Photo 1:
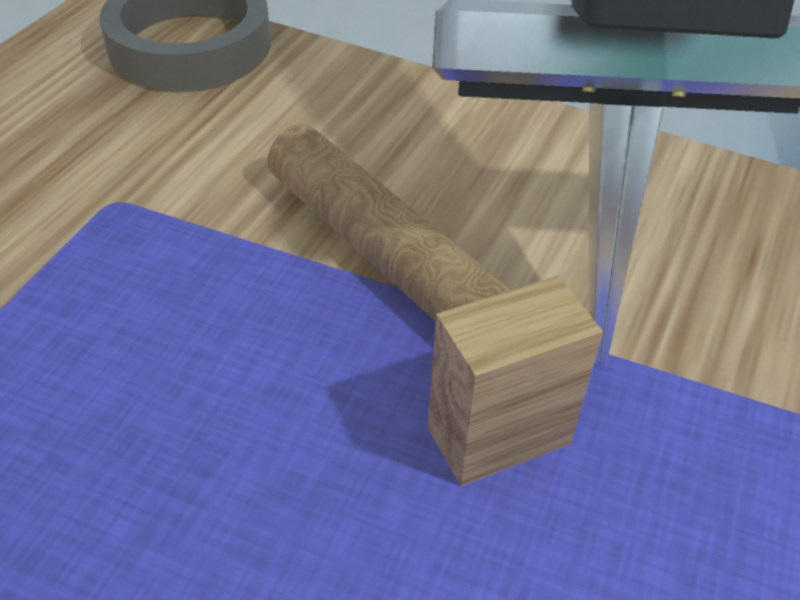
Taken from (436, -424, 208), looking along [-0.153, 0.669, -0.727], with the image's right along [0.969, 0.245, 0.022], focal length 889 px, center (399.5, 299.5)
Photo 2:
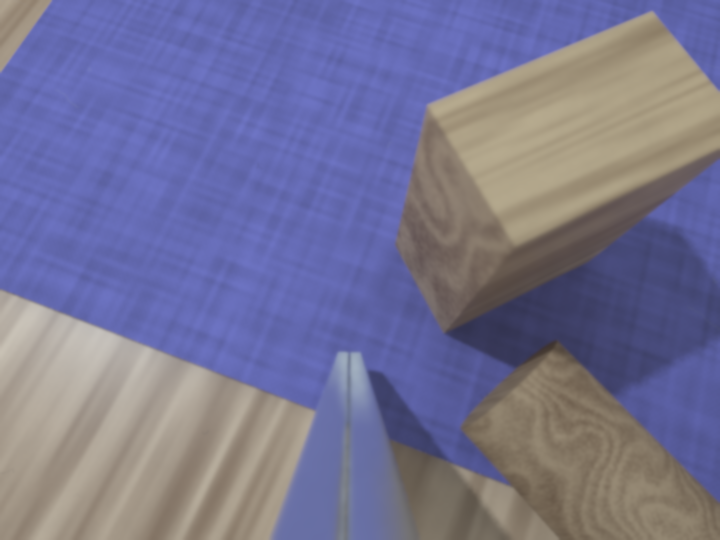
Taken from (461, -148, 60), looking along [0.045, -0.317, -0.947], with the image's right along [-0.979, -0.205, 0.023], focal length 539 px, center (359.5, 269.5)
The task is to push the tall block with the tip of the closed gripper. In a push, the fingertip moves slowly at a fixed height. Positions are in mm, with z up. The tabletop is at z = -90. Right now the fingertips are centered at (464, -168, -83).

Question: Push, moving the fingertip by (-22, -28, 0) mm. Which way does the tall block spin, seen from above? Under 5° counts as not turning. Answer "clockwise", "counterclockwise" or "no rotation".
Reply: no rotation

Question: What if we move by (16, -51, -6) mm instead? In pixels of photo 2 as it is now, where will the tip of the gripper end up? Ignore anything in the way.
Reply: (331, 197)
